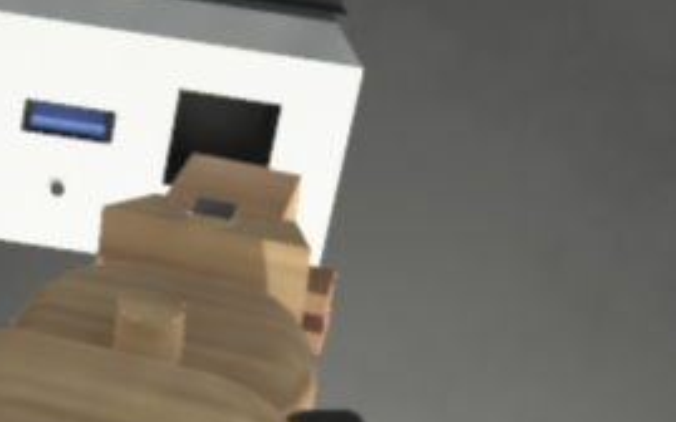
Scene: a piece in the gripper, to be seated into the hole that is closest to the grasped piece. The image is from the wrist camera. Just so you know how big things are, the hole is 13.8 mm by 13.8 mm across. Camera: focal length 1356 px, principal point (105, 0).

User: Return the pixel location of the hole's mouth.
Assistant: (221, 144)

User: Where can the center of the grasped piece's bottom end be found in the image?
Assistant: (243, 210)

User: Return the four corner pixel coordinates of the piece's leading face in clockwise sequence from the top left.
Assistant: (201, 156), (297, 175), (285, 265), (190, 245)

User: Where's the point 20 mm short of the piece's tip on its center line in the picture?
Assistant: (206, 279)

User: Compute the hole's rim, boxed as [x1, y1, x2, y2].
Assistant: [160, 88, 283, 200]

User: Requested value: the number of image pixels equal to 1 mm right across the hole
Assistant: 7.6

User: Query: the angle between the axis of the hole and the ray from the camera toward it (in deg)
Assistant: 22

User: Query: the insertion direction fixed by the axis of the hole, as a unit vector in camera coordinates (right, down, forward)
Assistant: [0.00, -0.27, 0.96]

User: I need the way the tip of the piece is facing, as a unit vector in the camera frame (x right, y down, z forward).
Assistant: [0.29, -0.22, 0.93]

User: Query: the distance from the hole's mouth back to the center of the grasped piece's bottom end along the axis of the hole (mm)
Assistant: 16.0

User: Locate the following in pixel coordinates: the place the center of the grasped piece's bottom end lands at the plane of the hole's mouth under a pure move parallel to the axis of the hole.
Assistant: (231, 159)

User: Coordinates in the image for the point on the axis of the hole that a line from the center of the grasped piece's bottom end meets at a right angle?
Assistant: (232, 194)

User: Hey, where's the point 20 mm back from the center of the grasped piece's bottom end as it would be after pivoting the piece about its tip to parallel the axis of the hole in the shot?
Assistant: (261, 289)

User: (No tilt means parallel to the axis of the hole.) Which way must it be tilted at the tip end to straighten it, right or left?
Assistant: left

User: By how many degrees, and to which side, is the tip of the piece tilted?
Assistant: 16° to the right

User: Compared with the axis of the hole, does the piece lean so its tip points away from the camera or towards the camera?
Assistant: away

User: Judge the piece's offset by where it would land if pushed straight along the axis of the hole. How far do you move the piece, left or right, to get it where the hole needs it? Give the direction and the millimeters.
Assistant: 0.9 mm left

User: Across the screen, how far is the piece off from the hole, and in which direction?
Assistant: 0.9 mm to the right

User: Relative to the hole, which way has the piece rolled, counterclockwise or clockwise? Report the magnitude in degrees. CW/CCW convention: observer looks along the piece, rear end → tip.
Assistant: 4° counterclockwise

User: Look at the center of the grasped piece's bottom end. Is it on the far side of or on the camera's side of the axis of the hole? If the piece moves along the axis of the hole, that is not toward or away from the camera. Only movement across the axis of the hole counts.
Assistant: far side
